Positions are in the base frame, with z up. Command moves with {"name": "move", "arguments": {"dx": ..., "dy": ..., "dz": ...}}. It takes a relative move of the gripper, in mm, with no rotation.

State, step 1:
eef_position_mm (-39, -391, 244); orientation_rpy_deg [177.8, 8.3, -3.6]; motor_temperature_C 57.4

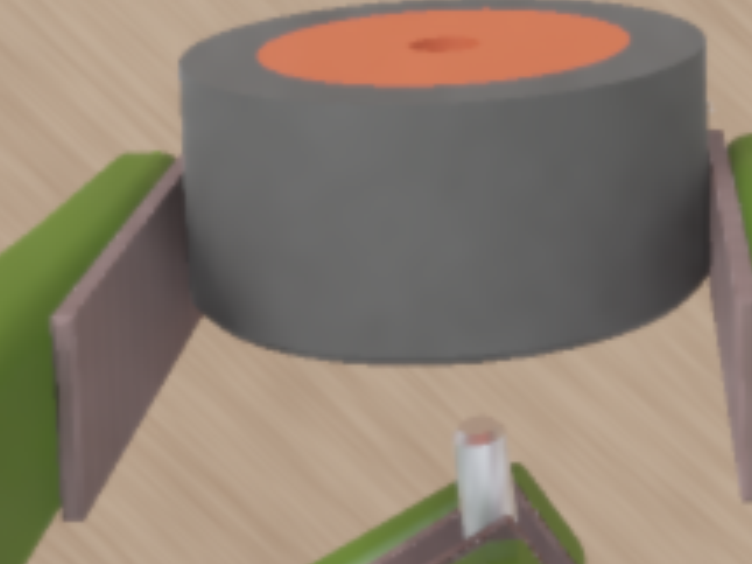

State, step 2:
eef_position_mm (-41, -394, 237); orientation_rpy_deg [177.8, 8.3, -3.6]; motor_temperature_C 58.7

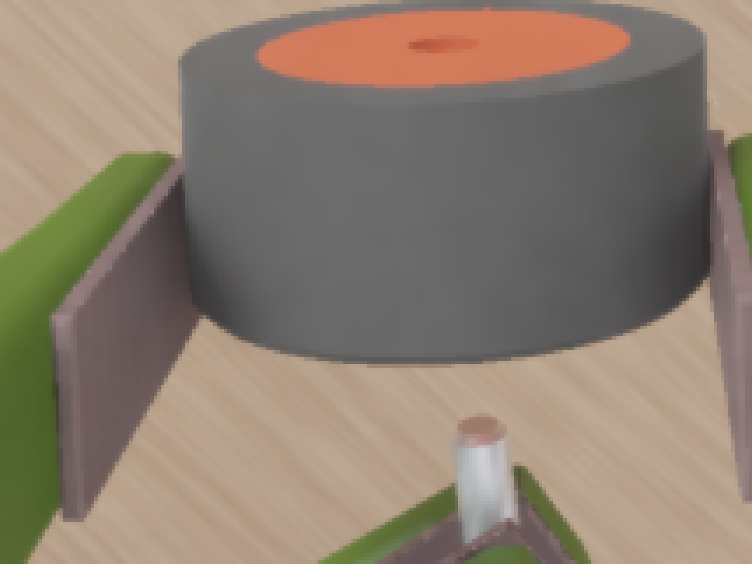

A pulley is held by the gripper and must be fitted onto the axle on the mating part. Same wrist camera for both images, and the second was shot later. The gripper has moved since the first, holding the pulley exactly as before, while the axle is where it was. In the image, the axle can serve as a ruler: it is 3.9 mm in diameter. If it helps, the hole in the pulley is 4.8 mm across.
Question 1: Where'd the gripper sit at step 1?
(-39, -391, 244)

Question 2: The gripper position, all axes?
(-41, -394, 237)

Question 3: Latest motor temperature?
58.7 C
